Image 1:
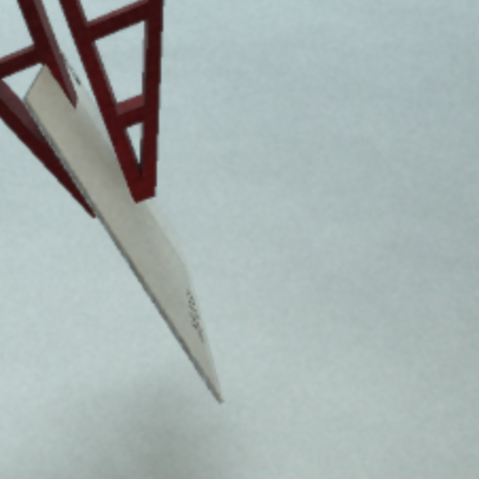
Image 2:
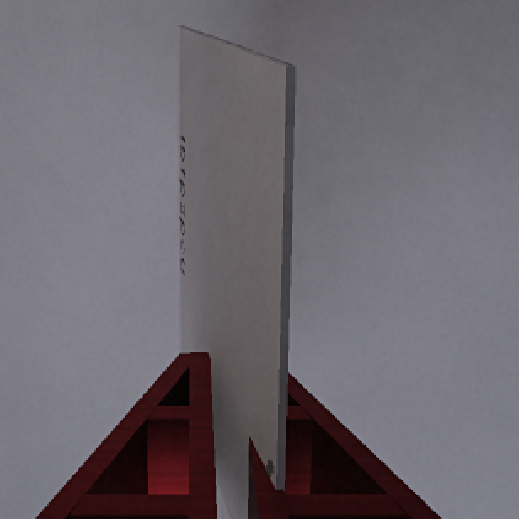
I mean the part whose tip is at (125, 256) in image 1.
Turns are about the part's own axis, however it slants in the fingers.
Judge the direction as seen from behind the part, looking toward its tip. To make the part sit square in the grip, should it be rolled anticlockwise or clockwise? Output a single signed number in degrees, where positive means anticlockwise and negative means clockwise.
+12
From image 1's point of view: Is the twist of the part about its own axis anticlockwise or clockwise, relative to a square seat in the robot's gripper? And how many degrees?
12 degrees anticlockwise
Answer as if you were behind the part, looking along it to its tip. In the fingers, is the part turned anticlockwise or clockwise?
Clockwise
